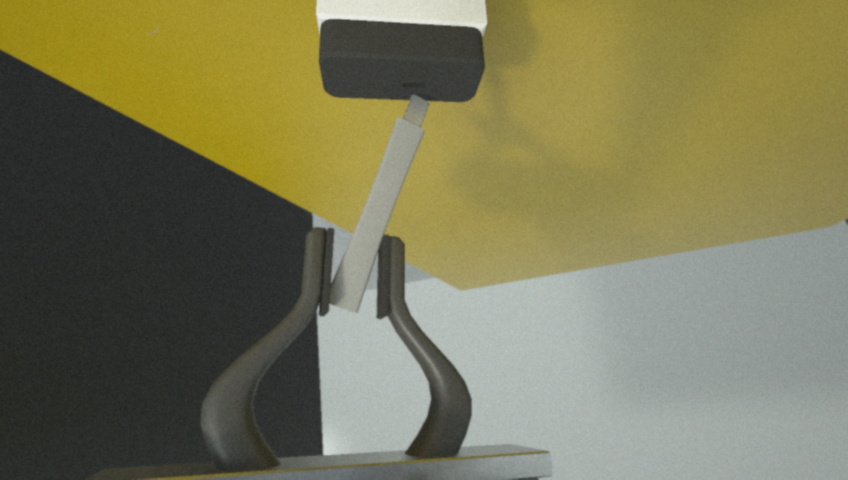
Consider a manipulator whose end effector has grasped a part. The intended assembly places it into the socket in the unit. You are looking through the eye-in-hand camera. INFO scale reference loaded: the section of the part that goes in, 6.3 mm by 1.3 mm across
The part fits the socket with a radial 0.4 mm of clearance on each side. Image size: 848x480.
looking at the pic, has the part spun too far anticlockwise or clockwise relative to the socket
clockwise
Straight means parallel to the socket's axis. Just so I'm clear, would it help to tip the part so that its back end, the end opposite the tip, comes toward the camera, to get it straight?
No
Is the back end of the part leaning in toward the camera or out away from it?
toward
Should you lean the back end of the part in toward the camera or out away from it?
away
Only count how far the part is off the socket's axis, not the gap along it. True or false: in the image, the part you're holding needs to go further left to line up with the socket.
True
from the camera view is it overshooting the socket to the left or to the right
to the right
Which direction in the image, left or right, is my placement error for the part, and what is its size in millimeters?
Right, 2.1 mm
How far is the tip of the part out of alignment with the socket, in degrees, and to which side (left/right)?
20 degrees, right
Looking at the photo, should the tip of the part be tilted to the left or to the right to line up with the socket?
To the left.
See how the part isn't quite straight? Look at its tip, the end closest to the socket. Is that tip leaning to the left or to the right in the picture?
Right
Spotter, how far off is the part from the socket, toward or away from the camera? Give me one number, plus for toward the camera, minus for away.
-2.3 mm
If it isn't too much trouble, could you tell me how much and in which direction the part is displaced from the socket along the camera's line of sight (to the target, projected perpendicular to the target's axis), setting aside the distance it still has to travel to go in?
2.3 mm away from the camera
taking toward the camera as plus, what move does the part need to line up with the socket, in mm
+2.3 mm
